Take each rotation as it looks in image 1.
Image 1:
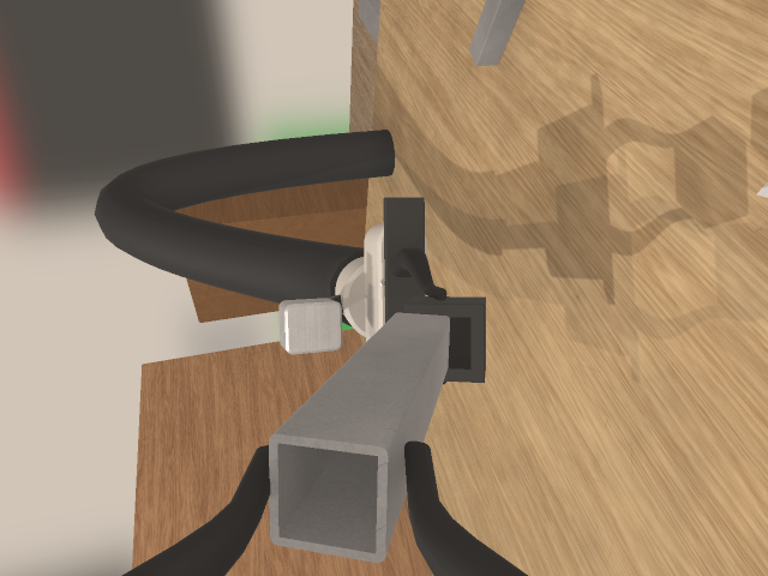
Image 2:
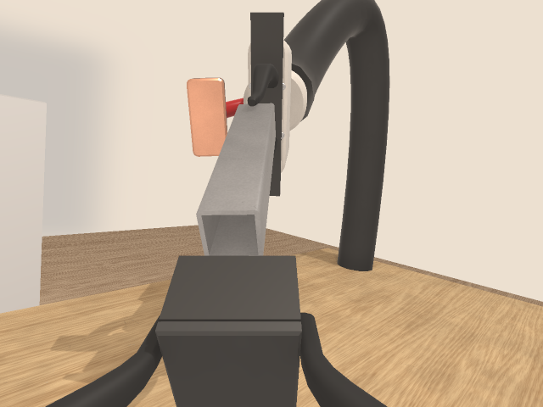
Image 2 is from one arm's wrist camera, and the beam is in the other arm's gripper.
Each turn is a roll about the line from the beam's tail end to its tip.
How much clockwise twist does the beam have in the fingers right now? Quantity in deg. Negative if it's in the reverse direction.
2.9
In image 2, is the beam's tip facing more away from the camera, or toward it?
Toward
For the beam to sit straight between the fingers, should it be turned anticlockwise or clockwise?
Anticlockwise
